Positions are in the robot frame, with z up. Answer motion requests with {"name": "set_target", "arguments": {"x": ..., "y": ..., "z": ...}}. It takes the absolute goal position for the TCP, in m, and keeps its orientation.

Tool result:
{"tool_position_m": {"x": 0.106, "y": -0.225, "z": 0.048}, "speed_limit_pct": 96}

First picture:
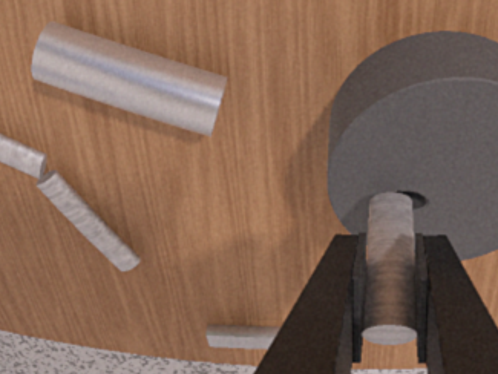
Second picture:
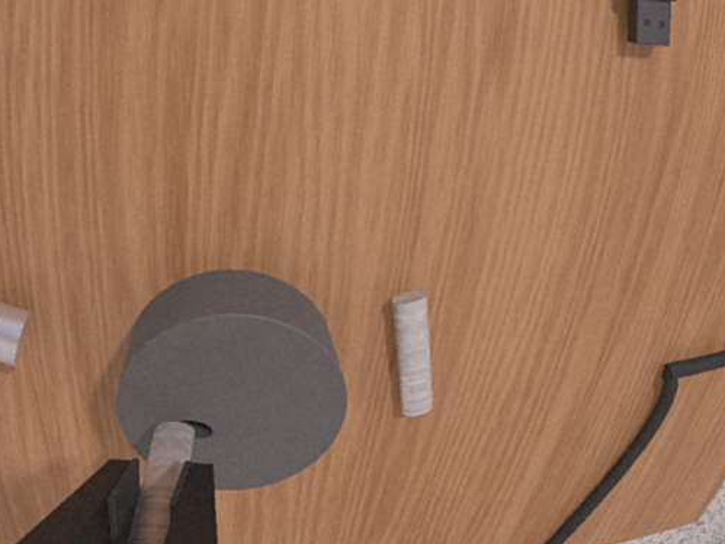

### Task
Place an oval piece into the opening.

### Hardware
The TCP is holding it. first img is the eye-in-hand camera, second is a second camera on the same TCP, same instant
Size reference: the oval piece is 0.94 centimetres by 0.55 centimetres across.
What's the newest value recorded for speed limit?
96%
